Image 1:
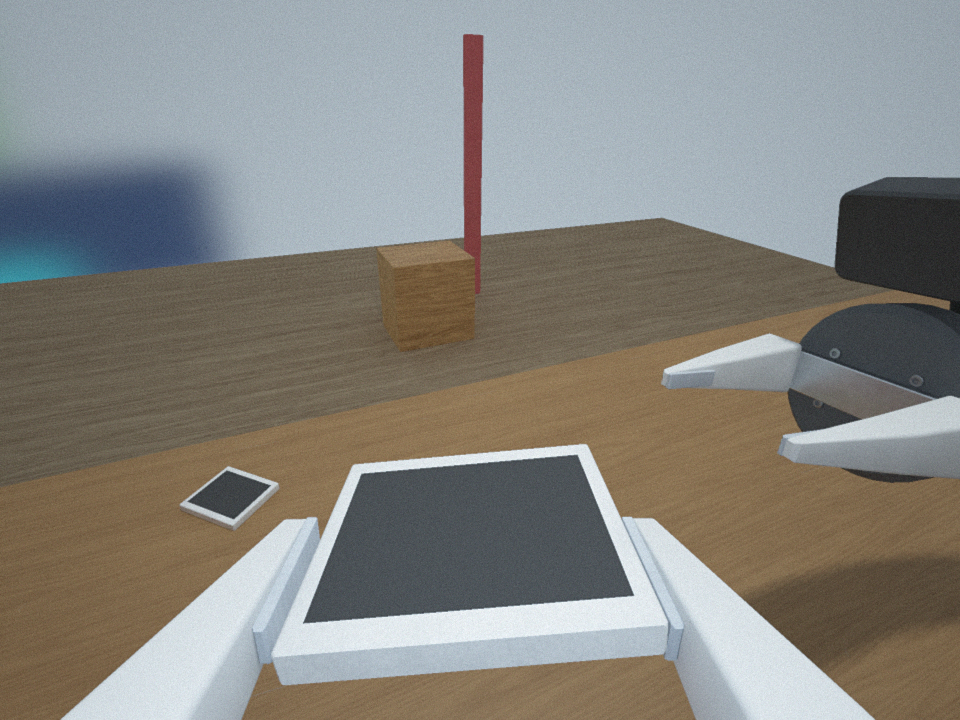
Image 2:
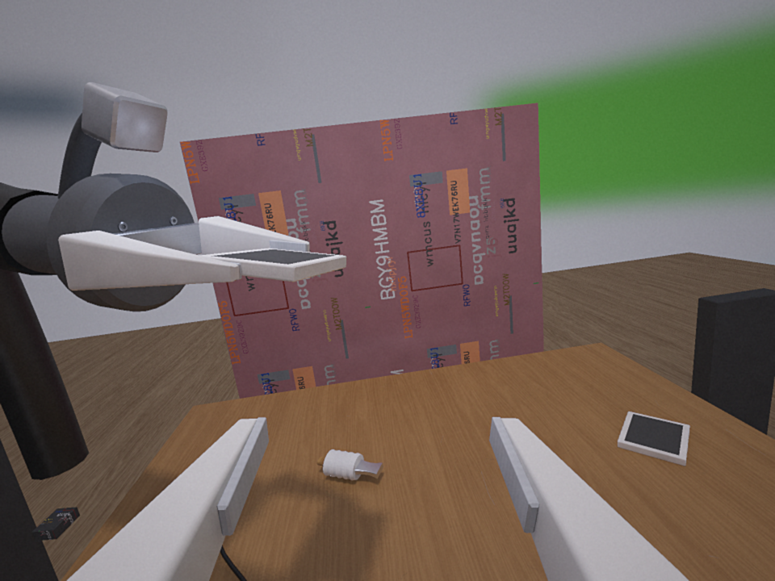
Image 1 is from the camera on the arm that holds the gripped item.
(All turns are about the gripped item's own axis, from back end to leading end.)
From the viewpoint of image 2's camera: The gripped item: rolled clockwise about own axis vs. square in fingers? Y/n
Yes
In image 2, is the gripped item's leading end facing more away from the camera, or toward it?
Toward
